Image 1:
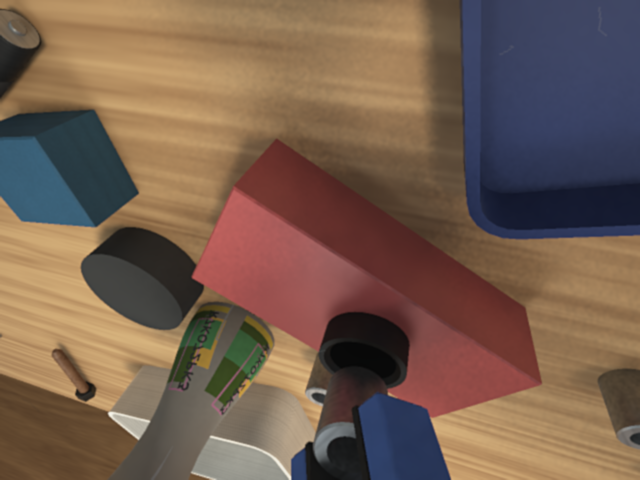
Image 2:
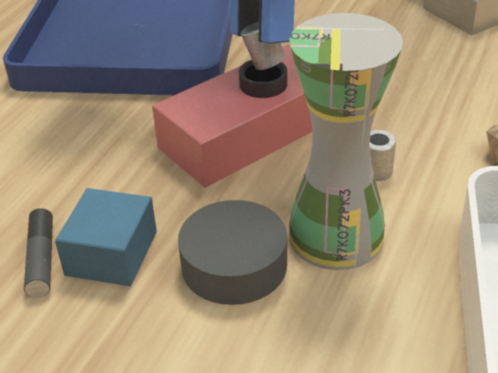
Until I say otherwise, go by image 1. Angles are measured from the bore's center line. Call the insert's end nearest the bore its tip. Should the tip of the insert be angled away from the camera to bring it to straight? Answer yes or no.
no
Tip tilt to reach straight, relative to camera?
24° toward the camera.
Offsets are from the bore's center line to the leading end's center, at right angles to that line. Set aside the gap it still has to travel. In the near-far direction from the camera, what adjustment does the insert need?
Move it nearer the camera.
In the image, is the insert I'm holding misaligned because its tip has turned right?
No
